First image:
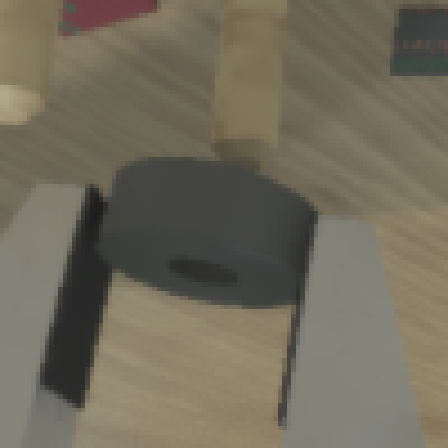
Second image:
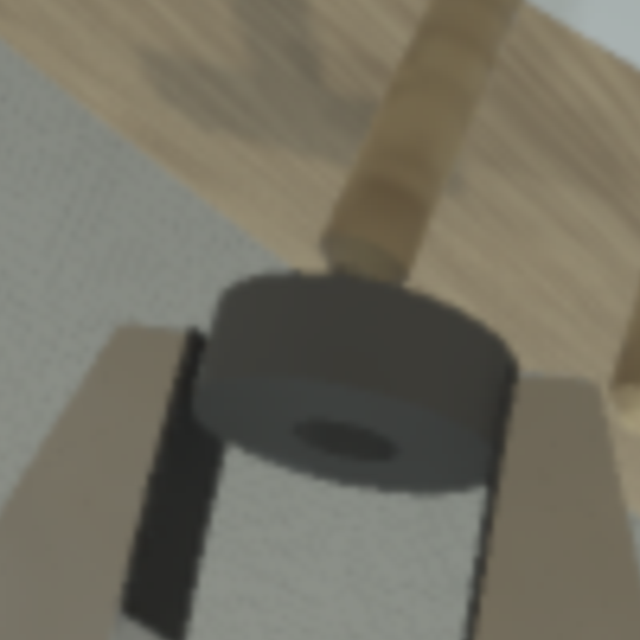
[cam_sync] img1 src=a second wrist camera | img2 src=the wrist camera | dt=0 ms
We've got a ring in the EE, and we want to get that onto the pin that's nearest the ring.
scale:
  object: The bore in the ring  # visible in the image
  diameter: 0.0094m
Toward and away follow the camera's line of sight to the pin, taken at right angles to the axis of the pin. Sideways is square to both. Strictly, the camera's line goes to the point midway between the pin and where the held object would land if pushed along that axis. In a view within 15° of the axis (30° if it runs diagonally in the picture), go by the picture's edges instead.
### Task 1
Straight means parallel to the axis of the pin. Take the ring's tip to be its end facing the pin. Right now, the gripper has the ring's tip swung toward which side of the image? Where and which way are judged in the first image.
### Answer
Right
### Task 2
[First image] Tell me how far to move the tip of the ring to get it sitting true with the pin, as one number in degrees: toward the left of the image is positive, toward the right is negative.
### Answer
8°
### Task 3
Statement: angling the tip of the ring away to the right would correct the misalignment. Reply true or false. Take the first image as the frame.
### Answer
false
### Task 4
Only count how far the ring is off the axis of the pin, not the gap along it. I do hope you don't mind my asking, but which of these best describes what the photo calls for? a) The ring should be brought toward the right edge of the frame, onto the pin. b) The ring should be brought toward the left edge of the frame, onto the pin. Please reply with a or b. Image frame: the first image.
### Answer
a
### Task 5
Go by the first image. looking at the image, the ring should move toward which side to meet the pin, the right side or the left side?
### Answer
the right side
